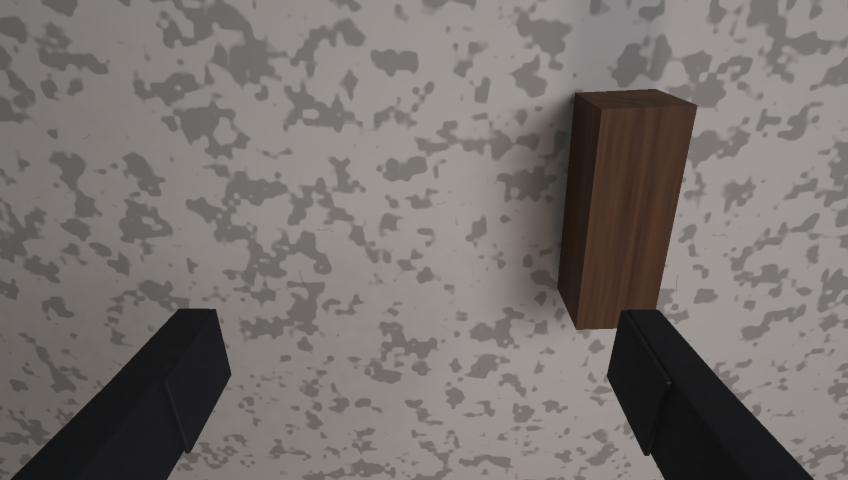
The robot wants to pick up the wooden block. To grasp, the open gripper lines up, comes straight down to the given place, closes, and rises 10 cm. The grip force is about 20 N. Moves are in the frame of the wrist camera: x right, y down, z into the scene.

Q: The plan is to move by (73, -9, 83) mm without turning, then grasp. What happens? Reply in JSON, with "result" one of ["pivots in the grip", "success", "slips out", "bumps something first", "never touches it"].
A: {"result": "success"}

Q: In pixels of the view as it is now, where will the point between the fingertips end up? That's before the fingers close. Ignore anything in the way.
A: (596, 278)

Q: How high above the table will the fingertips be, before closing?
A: 9 mm

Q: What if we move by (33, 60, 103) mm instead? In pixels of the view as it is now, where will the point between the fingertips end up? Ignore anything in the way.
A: (492, 424)
